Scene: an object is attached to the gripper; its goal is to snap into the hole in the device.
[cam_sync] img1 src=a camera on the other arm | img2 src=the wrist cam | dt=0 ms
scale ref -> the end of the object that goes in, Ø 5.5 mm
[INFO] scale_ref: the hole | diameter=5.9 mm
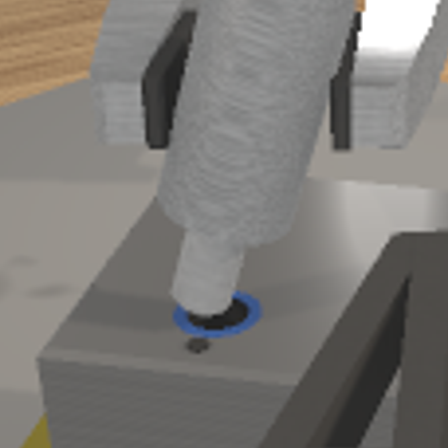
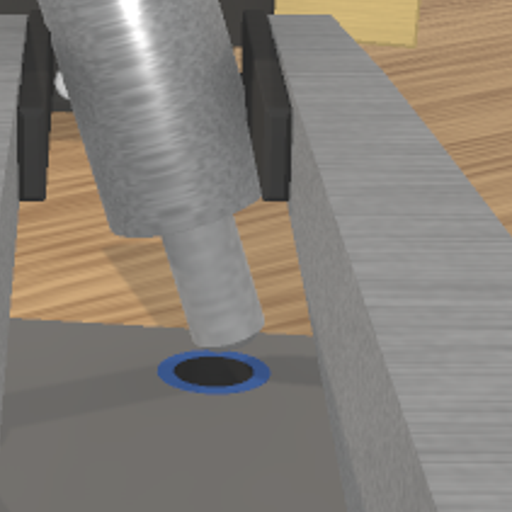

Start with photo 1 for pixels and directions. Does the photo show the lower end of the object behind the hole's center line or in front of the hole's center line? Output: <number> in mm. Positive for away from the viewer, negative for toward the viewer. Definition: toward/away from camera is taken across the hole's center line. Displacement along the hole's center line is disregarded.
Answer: -1.0

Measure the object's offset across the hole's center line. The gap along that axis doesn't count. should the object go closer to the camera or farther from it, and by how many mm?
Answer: farther from the camera, 1.0 mm

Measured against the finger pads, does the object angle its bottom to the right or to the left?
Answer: left

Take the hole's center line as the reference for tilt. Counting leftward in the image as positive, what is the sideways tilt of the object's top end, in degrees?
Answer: -16°

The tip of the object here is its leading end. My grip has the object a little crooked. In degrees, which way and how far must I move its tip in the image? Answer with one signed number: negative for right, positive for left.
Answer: -16°

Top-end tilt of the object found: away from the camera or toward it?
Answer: The top end is tilted 4° toward the camera.

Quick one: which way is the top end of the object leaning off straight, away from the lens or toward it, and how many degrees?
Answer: Toward the lens, 4°

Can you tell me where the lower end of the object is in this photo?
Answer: (199, 303)

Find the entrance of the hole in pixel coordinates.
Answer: (217, 313)

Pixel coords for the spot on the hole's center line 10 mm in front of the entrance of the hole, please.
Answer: (209, 220)

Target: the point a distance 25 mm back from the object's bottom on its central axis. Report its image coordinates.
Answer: (262, 68)

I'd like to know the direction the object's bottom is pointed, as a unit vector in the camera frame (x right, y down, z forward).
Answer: [-0.32, 0.80, 0.51]

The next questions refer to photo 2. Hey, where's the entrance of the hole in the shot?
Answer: (213, 371)

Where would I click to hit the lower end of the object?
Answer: (232, 340)

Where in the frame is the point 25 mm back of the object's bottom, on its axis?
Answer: (135, 22)

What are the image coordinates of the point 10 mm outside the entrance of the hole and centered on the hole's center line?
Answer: (215, 241)

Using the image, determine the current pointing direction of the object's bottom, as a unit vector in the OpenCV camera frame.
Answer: [0.29, 0.94, 0.20]

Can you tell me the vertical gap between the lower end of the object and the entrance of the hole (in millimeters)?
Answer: 1.9 mm

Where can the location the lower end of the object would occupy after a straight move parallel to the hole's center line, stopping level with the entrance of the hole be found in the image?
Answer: (231, 364)

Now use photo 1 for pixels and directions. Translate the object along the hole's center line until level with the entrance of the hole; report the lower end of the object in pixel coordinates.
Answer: (200, 320)

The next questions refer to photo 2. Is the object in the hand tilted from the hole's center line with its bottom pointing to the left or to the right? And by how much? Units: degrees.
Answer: right, 17°
